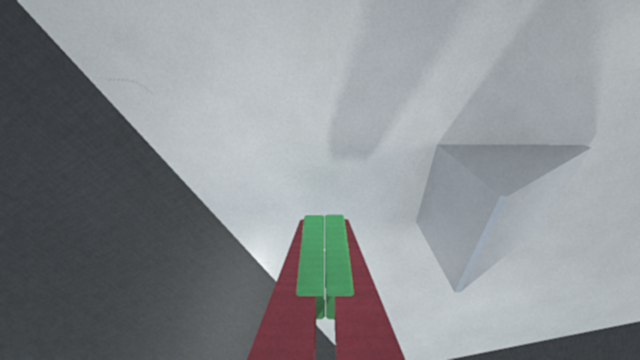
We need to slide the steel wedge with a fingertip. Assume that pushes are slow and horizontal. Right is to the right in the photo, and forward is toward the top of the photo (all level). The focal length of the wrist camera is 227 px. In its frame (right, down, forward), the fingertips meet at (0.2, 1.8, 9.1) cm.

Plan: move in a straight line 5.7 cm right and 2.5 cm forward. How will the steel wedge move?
It slides, and turns clockwise by about 30° (seen from above).
